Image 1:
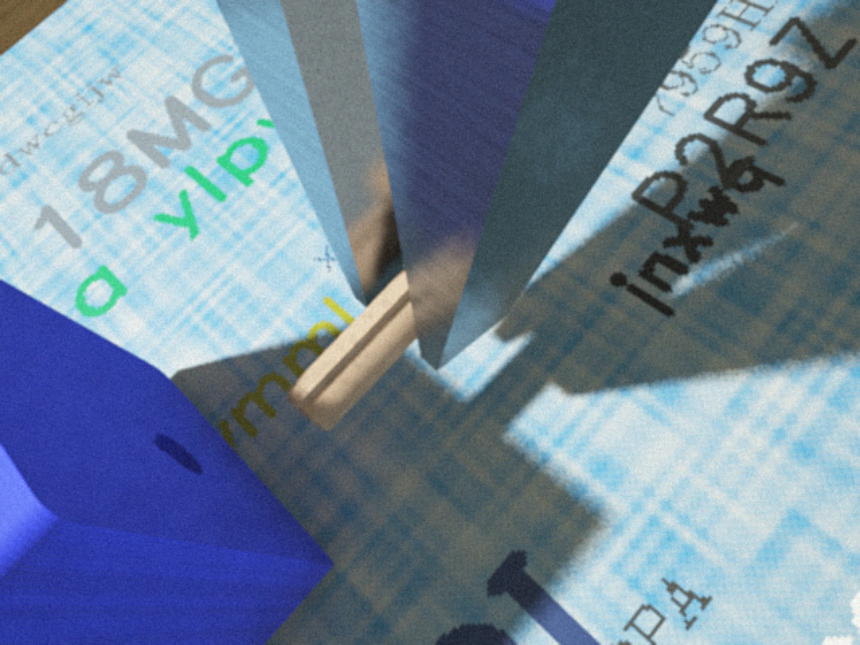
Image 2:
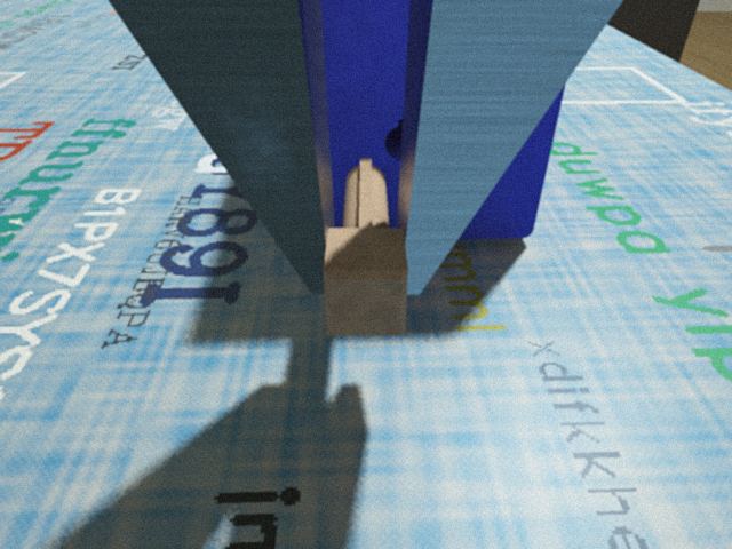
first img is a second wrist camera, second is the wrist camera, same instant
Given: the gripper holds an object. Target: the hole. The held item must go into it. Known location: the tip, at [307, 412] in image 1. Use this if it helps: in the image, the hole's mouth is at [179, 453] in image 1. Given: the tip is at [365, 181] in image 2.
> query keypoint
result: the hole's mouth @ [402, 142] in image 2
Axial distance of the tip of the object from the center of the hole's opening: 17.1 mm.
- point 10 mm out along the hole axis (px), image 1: [228, 403]
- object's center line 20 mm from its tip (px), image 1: [399, 315]
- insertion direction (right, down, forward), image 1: [-0.67, 0.72, -0.17]
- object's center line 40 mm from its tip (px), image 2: [365, 281]
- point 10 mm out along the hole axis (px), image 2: [407, 159]
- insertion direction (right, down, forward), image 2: [-0.04, -0.59, 0.80]
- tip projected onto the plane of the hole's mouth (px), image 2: [363, 150]
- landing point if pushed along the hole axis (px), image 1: [224, 500]

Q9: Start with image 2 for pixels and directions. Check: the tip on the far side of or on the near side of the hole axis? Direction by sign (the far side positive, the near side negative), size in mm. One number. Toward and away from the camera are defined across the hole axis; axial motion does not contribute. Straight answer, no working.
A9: 0

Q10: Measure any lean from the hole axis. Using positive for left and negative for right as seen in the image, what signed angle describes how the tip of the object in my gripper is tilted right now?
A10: -2°

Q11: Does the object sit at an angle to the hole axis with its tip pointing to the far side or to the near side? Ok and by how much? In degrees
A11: far side, 4°

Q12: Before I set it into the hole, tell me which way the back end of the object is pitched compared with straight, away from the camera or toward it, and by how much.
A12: Toward the camera by 4°
